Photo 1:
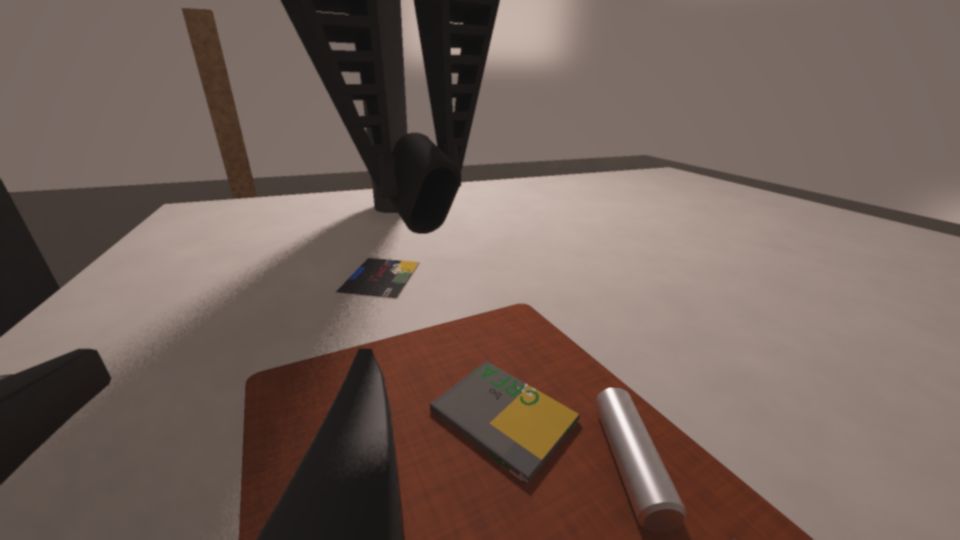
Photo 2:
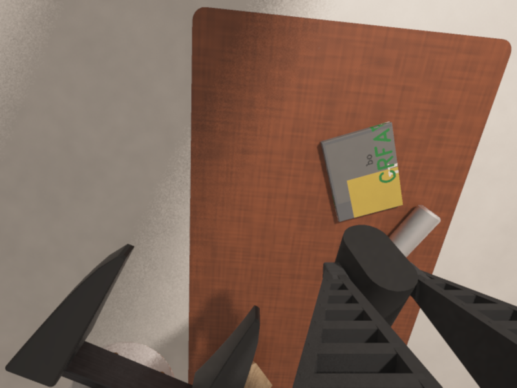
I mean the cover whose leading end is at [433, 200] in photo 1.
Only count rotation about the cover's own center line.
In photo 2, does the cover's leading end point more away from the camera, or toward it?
Away
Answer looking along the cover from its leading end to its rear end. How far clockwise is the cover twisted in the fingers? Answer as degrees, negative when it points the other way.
16
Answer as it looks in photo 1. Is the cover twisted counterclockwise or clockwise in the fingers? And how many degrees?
16° clockwise
